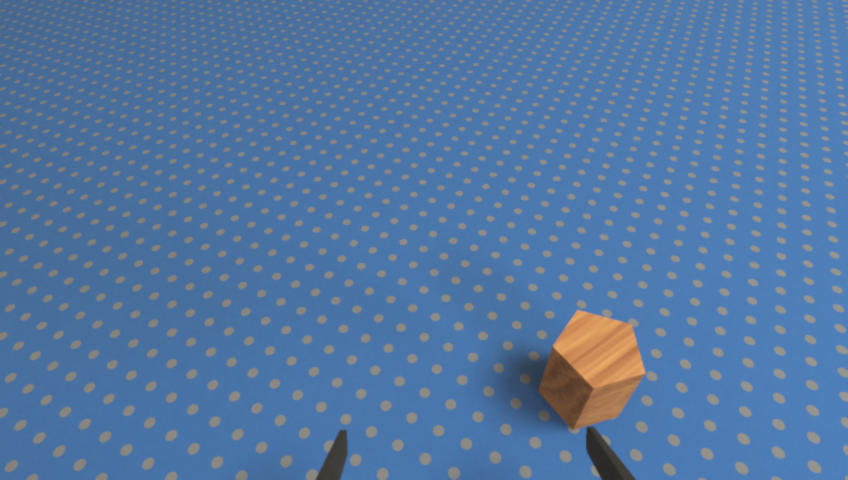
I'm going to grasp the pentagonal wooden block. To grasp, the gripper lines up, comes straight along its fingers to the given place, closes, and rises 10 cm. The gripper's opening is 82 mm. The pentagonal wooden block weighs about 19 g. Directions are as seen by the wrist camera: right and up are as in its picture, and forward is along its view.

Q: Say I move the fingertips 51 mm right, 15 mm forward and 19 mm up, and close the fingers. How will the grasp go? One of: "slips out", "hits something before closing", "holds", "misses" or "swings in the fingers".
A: misses

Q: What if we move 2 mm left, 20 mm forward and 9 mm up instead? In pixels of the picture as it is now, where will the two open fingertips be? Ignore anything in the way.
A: [350, 397] and [564, 394]
